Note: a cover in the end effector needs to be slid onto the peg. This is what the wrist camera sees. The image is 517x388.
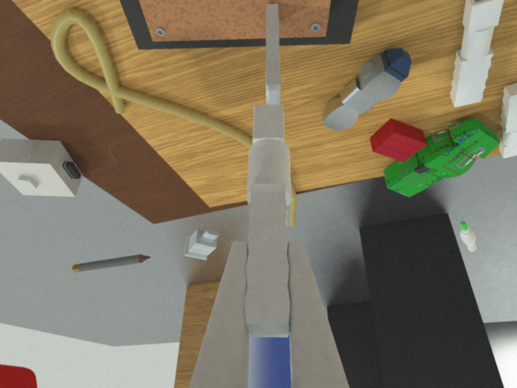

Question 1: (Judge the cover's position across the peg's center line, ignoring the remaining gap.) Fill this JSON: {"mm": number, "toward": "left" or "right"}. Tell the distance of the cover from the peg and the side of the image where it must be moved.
{"mm": 1.4, "toward": "right"}
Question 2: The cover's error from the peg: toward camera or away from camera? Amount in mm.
Away from camera, 1.4 mm.
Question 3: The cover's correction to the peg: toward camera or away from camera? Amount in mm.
Toward camera, 1.4 mm.
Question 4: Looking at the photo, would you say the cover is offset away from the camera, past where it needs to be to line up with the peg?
Yes
